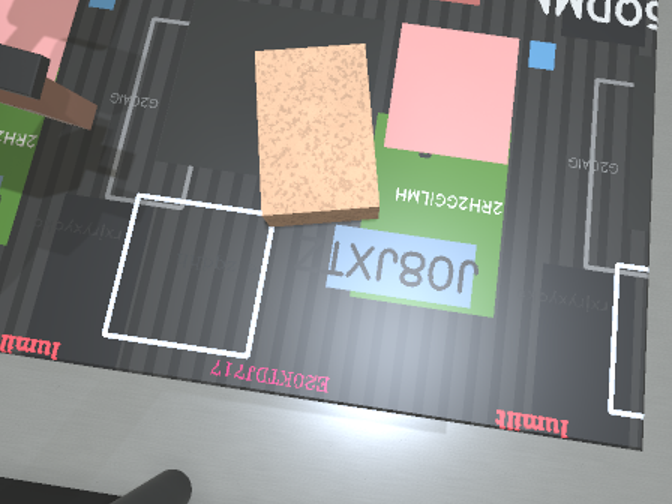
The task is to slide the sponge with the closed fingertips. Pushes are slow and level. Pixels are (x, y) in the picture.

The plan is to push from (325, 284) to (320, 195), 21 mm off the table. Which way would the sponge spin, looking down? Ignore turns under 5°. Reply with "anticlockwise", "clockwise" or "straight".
straight

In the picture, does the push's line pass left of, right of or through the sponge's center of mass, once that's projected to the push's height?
Through it

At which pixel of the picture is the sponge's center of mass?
(317, 136)
